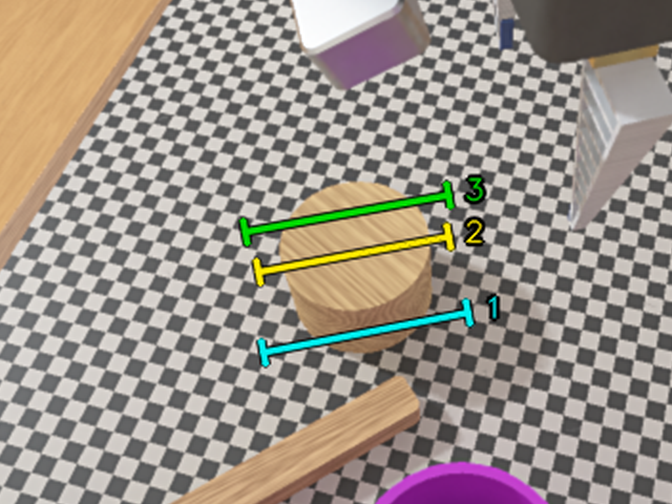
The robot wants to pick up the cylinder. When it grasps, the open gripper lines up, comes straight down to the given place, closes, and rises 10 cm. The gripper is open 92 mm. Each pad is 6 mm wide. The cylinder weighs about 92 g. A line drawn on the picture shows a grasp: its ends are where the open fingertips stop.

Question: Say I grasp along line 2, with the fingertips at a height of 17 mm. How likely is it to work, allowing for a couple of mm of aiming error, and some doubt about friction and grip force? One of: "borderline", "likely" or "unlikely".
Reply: likely
